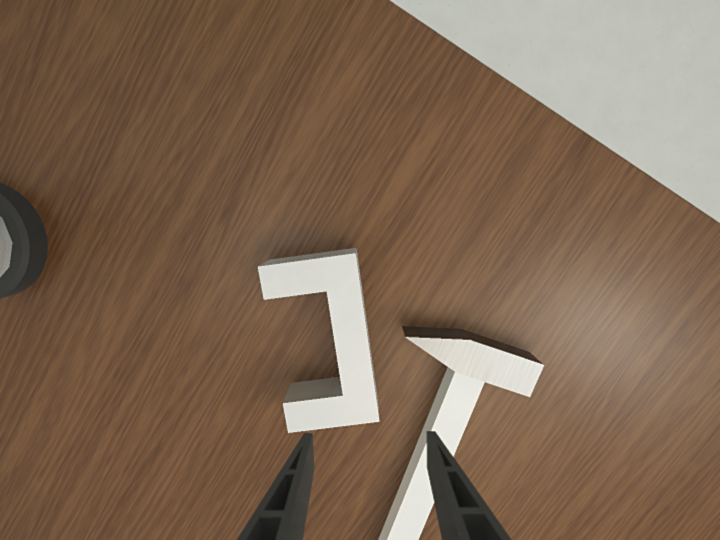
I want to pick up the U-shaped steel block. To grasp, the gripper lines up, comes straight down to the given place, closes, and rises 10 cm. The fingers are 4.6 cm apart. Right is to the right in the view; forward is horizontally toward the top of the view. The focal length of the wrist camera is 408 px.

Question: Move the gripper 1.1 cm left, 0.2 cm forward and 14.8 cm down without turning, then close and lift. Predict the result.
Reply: It's held firmly, and lifts cleanly.

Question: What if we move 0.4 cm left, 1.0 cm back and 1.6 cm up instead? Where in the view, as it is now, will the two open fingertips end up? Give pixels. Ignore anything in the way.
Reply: (297, 501) and (421, 499)

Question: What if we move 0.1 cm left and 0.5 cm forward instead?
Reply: (311, 438) and (425, 436)

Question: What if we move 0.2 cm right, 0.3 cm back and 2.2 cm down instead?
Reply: (324, 427) and (423, 425)
